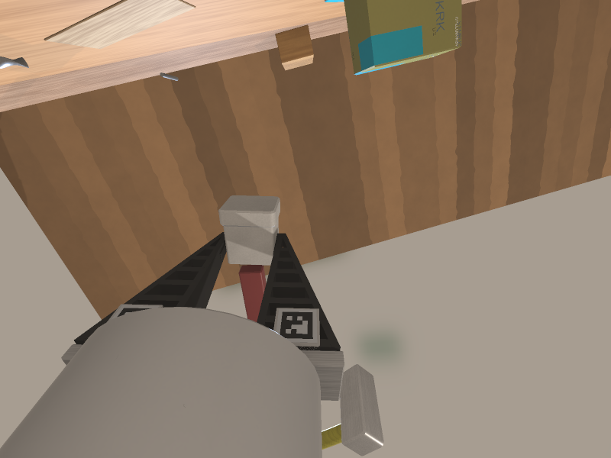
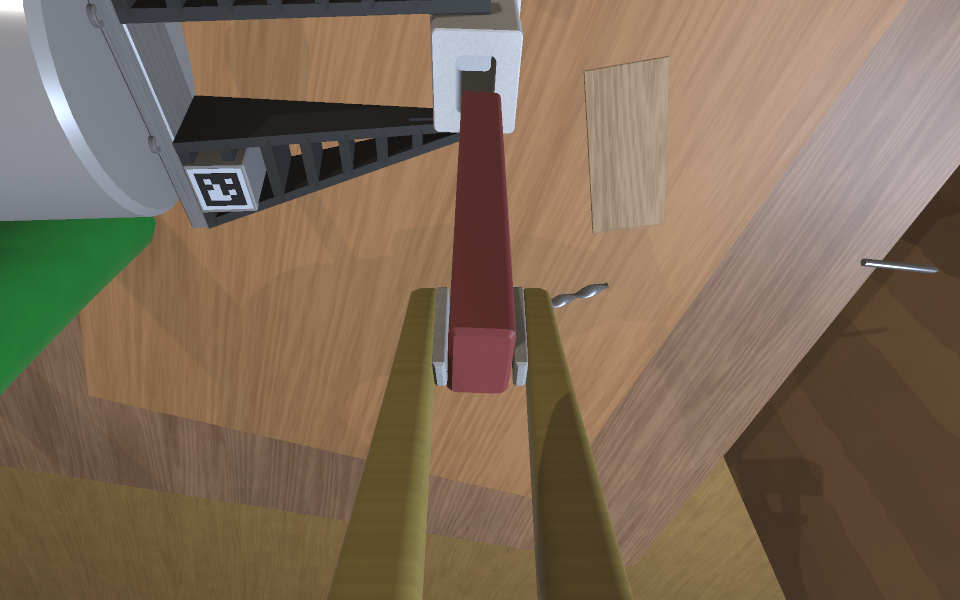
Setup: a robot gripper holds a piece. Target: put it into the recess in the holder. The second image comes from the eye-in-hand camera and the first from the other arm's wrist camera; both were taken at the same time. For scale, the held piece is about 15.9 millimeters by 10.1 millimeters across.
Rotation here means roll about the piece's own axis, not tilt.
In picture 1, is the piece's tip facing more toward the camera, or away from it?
toward

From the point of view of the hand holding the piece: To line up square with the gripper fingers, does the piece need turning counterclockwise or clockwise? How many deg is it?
3° counterclockwise

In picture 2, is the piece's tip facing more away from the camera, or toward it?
away
